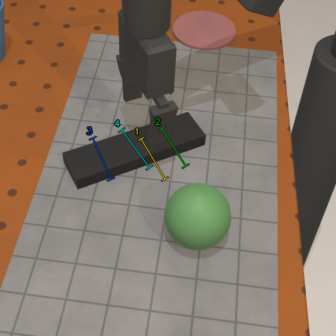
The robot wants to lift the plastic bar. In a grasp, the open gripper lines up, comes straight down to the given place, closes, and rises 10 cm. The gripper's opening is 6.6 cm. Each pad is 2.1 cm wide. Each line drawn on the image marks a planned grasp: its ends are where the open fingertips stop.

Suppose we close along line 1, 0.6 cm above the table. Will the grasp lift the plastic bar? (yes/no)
no
